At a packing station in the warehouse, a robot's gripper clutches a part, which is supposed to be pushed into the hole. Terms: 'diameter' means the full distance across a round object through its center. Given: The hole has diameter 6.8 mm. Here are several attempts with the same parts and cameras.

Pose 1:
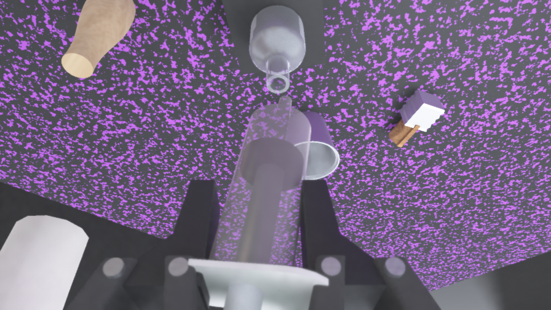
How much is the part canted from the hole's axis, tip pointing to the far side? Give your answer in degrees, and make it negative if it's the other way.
+1
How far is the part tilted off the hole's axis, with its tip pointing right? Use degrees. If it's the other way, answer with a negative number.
+9
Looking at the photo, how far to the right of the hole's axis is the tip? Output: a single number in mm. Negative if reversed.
+2.9
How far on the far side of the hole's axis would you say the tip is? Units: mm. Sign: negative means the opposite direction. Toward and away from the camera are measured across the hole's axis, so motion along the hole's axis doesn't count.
-1.2

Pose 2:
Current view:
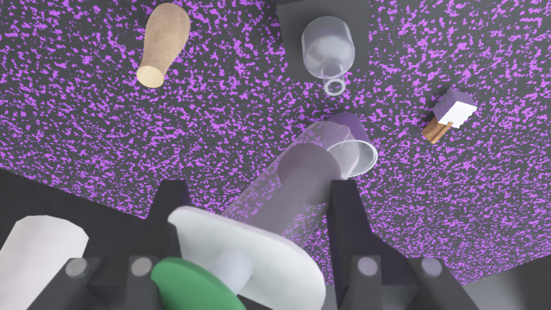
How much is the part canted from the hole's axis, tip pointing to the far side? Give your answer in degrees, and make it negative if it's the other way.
+22
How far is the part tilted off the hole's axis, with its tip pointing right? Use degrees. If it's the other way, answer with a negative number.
+24
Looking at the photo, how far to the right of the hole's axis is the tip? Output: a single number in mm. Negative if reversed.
+0.6
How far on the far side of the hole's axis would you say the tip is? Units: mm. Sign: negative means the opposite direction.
-2.1

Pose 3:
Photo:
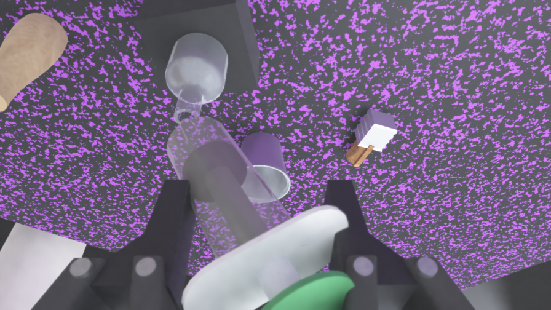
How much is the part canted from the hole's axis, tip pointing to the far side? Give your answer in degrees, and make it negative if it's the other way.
+19
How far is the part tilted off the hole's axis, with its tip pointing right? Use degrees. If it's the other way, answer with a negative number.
-22
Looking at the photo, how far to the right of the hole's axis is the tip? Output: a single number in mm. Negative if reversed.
+0.3
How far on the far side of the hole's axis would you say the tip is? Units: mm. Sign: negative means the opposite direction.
+1.1
